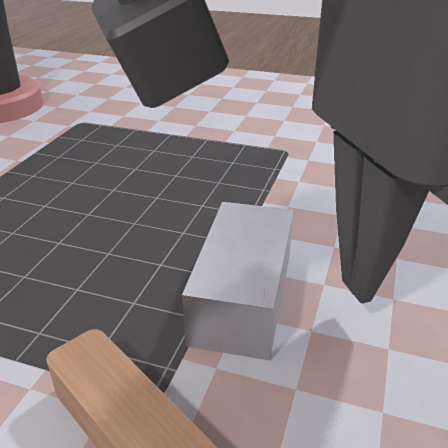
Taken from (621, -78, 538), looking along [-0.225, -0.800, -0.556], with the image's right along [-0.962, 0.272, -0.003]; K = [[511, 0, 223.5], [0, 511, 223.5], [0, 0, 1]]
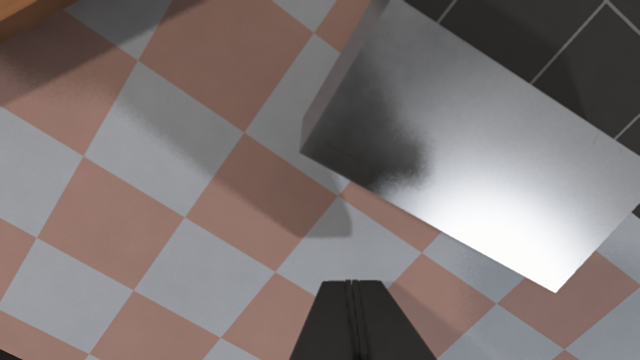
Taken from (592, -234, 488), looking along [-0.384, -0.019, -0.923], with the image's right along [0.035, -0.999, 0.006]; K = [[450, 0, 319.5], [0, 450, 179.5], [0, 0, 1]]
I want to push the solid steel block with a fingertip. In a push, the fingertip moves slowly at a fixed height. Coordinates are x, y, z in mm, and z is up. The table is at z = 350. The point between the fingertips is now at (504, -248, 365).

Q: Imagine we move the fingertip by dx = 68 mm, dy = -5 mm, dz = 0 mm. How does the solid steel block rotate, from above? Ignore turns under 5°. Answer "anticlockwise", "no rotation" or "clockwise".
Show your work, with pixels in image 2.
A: The push goes from (351, 286) to (385, 75).
In image 2, it goes mostly up.
The center of mass is at (465, 142).
The push's line passes left of the center of mass.
Pushing up, left of the center of mass, turns it clockwise.
Answer: clockwise
